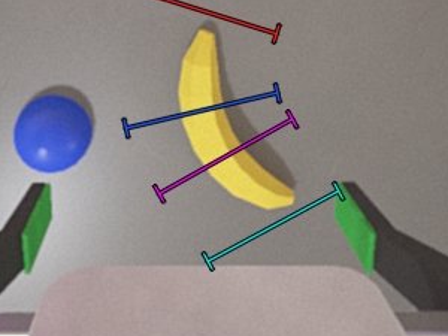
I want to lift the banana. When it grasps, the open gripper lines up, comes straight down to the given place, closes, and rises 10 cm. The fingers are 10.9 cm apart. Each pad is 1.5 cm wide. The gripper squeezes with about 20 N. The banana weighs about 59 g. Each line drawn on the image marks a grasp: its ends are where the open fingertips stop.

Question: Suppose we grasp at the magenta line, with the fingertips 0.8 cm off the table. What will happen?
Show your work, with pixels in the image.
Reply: Open fingertips: [159, 193] and [292, 119]
Way in: clear.
The fingers overlap it by 1.7 cm from their tips.
Width at the pads: 2.9 cm
Once gripped, the pads press on it about 5° from head-on.
Weight: about 59 g
Center of mass: [222, 136], 1.8 cm horizontally from the middle of where it's gripped
The pads can hold that.
Answer: It's held firmly, and lifts cleanly.
